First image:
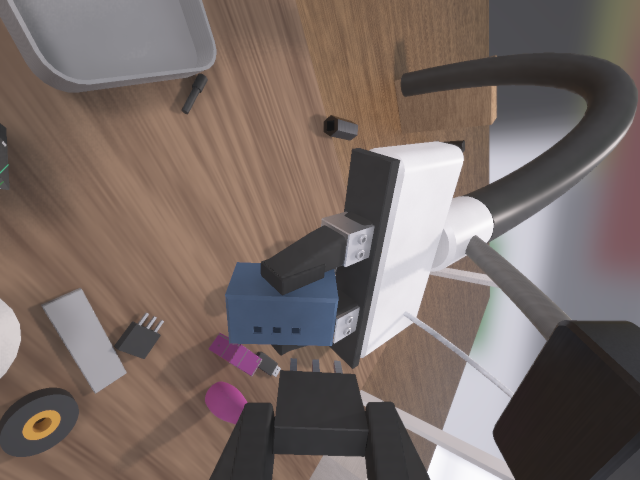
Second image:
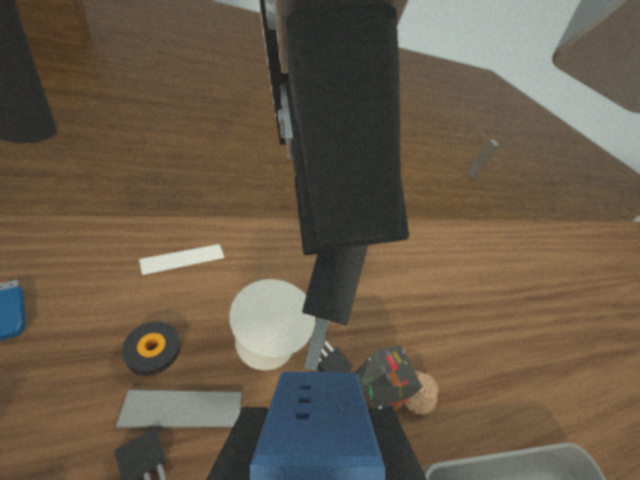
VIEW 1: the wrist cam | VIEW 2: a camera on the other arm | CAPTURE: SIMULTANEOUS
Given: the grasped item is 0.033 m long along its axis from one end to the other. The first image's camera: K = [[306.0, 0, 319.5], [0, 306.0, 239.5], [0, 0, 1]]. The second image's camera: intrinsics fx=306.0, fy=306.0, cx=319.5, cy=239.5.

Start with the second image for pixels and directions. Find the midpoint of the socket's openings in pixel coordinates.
[304, 399]
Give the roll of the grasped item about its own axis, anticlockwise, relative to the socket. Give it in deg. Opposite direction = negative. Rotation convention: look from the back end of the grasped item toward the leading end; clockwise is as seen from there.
-2
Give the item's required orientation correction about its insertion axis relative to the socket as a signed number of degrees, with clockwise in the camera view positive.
-2°
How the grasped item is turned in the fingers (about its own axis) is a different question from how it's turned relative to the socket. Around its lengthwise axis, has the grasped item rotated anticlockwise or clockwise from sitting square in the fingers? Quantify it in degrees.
6 degrees clockwise
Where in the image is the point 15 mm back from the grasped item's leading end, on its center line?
[330, 290]
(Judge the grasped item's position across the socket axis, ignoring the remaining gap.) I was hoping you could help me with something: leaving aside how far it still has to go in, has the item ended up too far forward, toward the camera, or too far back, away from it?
forward
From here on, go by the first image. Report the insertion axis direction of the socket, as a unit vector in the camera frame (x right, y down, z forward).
[-0.04, -0.48, 0.88]
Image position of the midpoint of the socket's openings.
[276, 330]
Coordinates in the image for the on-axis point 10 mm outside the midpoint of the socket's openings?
[274, 349]
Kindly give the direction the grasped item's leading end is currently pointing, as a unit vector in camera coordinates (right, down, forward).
[-0.06, -0.25, 0.97]
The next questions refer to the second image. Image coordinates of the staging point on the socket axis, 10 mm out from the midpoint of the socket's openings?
[304, 362]
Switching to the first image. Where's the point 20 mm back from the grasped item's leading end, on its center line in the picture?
[318, 404]
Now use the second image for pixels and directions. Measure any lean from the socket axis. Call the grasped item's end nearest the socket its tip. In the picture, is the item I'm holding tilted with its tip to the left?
Yes
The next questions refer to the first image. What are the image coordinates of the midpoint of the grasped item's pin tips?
[315, 362]
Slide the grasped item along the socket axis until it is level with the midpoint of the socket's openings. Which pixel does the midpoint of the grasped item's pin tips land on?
[314, 327]
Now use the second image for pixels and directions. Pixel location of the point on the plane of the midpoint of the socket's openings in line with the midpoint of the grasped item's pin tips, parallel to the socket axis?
[311, 433]
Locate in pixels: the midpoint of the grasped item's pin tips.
[313, 354]
